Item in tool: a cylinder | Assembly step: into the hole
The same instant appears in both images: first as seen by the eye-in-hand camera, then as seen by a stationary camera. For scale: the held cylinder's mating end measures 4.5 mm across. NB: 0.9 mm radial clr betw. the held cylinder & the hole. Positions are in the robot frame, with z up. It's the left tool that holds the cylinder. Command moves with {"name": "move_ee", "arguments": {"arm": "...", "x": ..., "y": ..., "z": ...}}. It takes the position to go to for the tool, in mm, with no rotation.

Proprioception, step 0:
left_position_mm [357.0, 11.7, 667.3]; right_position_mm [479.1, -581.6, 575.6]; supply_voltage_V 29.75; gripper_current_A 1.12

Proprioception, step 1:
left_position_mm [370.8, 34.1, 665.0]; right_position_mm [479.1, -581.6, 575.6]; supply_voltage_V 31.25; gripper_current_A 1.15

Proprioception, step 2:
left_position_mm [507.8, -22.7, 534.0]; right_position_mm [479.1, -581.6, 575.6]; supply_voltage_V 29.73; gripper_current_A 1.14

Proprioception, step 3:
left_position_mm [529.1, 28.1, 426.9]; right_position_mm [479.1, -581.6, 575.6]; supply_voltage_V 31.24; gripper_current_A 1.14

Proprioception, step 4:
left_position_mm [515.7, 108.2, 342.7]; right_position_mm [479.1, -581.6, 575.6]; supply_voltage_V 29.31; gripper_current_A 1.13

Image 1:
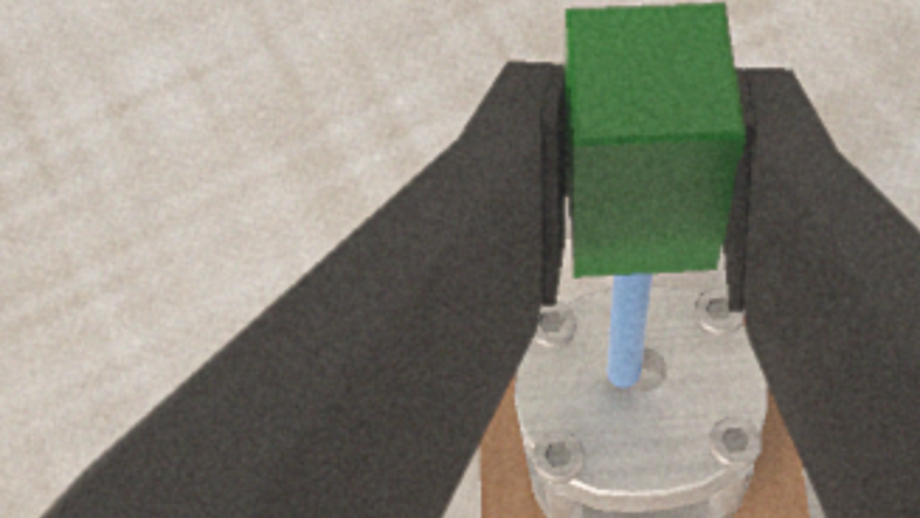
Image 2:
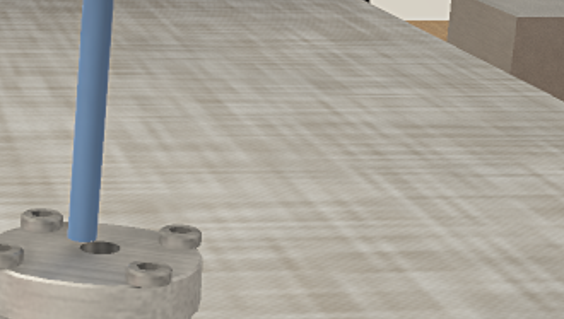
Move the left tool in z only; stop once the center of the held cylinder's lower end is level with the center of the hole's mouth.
{"name": "move_ee", "arguments": {"arm": "left", "x": 515.7, "y": 108.2, "z": 341.1}}
